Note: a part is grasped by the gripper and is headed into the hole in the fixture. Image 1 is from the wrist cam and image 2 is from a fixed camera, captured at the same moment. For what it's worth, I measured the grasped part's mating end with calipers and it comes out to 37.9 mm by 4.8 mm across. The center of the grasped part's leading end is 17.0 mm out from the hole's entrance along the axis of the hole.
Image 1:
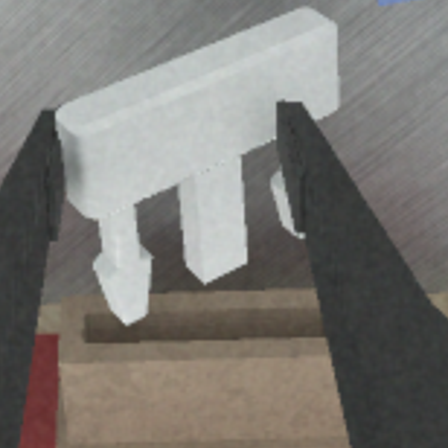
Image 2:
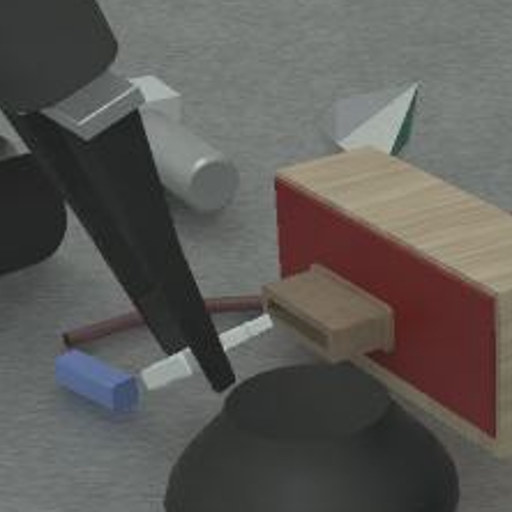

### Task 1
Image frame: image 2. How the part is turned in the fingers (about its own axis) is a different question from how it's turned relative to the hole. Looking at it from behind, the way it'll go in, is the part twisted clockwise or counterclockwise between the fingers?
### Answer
counterclockwise
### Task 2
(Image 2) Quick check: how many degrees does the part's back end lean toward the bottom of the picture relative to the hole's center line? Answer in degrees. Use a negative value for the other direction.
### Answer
9.2
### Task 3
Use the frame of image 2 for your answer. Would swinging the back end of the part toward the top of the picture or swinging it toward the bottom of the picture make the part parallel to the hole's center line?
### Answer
up
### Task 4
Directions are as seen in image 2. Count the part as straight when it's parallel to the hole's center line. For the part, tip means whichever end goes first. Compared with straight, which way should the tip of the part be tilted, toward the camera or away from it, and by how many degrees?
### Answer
Away from the camera, 1.9°
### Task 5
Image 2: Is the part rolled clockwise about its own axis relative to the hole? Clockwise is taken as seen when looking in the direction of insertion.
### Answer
no
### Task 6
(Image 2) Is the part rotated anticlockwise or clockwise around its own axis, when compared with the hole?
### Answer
anticlockwise
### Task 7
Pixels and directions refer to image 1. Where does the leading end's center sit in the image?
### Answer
[216, 266]
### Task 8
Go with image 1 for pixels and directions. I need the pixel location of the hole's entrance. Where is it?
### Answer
[207, 324]
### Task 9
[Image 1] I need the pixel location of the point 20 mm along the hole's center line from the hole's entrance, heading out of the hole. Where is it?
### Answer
[205, 238]
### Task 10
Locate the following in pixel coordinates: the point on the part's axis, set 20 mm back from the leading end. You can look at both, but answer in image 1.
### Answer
[208, 155]
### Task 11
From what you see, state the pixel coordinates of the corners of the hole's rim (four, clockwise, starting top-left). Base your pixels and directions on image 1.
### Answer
[82, 313], [330, 306], [335, 336], [81, 344]
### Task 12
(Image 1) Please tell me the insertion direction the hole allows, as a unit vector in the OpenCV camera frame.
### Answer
[0.04, 0.78, 0.63]
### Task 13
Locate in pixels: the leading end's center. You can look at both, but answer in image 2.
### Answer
[251, 328]
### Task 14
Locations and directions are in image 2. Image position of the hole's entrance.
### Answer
[297, 323]
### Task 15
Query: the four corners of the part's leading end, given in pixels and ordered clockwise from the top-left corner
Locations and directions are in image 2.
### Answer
[230, 330], [267, 313], [273, 326], [236, 342]
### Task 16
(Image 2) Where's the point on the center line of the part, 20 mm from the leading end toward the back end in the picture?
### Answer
[202, 353]
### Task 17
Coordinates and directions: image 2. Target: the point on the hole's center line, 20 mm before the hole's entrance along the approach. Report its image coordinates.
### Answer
[246, 339]
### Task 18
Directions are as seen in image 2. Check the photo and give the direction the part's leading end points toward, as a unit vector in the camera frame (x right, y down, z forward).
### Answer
[0.77, -0.43, 0.48]
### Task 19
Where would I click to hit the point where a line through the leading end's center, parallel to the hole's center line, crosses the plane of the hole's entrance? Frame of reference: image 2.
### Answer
[294, 314]
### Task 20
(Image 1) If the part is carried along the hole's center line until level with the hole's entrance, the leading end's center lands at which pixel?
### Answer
[217, 339]
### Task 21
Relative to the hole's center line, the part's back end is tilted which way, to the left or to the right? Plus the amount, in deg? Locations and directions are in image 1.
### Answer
left, 3.2 degrees
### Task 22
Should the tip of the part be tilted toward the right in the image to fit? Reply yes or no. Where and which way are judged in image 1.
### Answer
no
